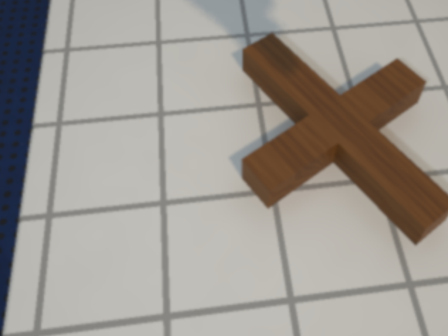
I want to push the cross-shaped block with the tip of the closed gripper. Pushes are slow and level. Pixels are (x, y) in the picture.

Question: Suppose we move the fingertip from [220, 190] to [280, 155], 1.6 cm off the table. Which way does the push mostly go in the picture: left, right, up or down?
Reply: right

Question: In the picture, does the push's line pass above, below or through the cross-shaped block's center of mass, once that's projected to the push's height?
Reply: Through it

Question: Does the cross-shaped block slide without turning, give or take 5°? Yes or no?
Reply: Yes
